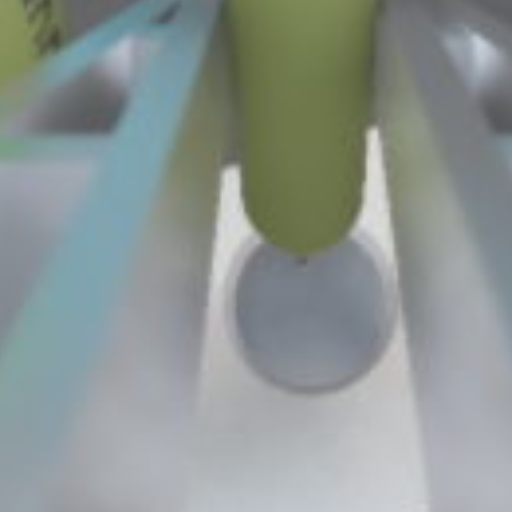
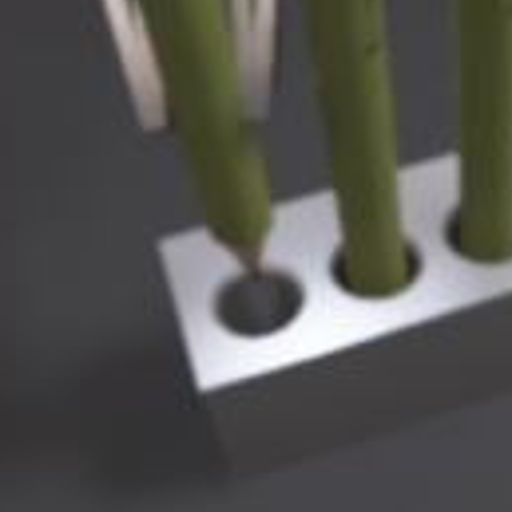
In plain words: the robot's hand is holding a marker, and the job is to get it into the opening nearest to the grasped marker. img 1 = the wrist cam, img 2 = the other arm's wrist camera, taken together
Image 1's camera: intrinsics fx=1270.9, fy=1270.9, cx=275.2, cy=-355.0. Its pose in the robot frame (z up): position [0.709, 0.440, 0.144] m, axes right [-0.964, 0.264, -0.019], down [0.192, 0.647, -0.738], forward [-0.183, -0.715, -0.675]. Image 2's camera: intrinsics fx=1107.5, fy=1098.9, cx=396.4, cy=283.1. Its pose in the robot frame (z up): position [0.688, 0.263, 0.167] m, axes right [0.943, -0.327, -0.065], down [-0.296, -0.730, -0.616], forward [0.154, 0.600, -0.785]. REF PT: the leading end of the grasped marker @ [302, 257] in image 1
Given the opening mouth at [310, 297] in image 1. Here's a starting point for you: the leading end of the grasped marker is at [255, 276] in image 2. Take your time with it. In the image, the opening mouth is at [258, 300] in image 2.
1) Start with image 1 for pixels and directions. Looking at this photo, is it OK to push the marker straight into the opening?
Yes. It's lined up and straight, so guide it straight in.
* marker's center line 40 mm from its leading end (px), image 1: [302, 41]
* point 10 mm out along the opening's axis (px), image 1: [310, 256]
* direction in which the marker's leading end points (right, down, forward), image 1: [0.02, 0.74, 0.67]
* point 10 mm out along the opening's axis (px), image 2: [249, 266]
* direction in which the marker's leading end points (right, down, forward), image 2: [0.07, 0.61, 0.79]
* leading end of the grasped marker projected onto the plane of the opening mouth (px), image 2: [262, 303]
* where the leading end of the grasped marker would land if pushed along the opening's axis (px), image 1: [303, 289]
